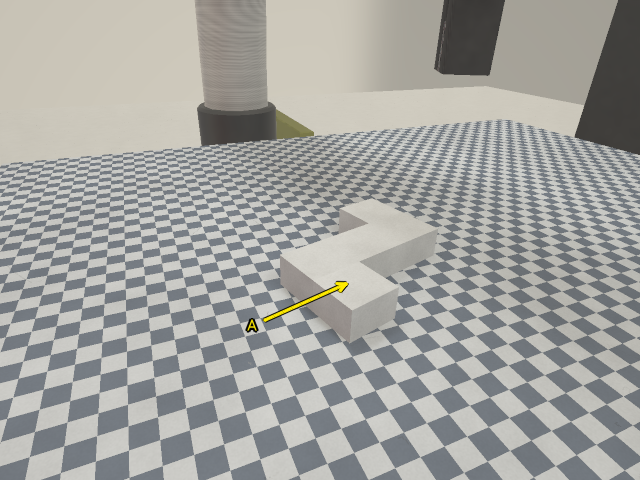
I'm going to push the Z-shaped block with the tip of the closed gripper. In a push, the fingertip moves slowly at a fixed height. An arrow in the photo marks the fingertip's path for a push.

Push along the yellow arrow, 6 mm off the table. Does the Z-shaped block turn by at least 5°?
Yes.

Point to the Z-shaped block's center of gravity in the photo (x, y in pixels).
[363, 255]
